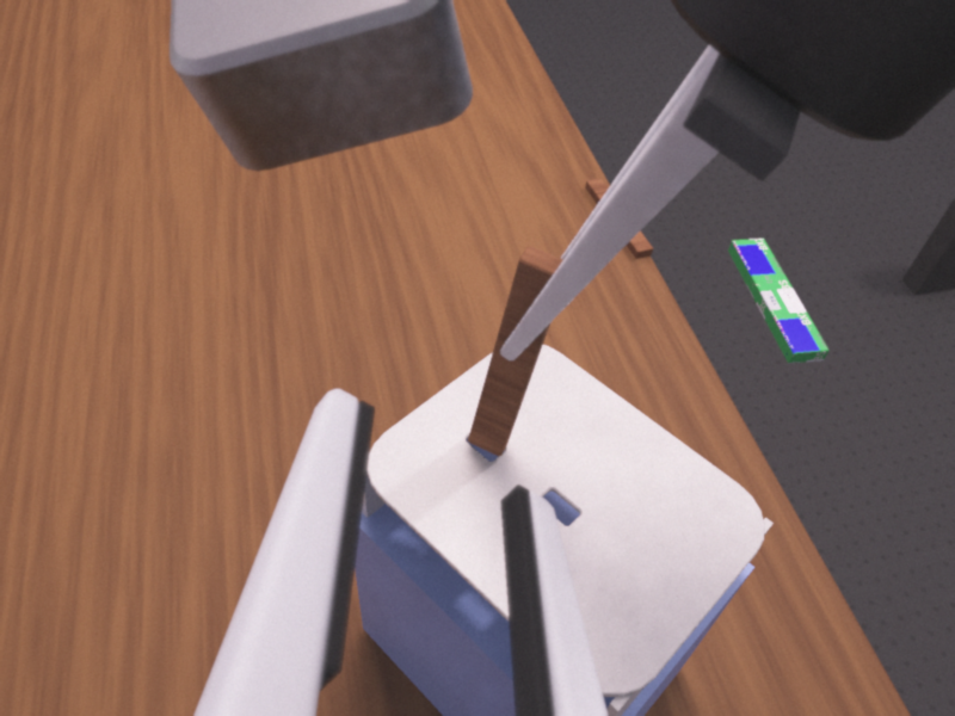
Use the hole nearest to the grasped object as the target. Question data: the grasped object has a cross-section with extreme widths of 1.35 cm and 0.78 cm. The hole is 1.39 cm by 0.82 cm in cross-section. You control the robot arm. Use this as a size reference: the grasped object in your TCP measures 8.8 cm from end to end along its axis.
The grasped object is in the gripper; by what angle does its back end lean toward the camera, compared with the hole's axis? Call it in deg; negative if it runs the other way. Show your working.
If it were straight, the grasped object would be seen about 35° from end-on
It's seen about 36° from end-on
Its back end leans 36 - 35 = 1° away from the camera, so its tip points toward the camera
So: -1
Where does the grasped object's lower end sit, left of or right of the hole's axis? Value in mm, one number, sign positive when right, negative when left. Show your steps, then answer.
Tip at (487, 442), hole at (485, 443)
Gap along the axis ≈ 2.4 mm
Pushed straight in, it lands at (487, 446)
Its miss has a component of 2.0 px right
Scale that way ≈ 2.77 px/mm
Offset = 2.0 / 2.77 = 0.7 mm
So: 0.7
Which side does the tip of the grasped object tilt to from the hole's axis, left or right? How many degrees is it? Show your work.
Tip at (487, 442)
50 mm back along its center line: (516, 351)
If it were straight, that would be at (498, 351)
The difference has a component of 18.2 px right
At about 3.21 px/mm, that's 18.2 / 3.21 = 5.7 mm
Its back end leans asin(5.7 / 50) = 7° that way, so its tip points left
So: 7 deg left
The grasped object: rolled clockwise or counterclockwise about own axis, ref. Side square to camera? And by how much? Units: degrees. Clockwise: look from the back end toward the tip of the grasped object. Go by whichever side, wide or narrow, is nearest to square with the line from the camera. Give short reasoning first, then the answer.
Across its tip, its midline runs from (471, 435) to (503, 449)
Square to the camera, that would run from (471, 437) to (504, 447)
So it's rolled about 9° clockwise
So: 9 deg clockwise
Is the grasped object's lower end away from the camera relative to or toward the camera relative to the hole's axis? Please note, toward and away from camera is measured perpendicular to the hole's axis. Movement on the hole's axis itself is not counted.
Toward
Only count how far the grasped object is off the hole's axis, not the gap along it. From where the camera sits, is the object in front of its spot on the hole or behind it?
in front
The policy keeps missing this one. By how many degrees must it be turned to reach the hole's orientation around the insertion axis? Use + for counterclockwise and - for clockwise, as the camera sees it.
-21°
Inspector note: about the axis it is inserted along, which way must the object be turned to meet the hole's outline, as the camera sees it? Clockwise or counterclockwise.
clockwise
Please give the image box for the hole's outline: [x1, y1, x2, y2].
[463, 425, 507, 462]
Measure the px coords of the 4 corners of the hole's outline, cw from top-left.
(463, 438), (479, 425), (507, 448), (491, 462)
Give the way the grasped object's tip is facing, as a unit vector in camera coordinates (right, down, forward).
[-0.17, 0.65, 0.74]
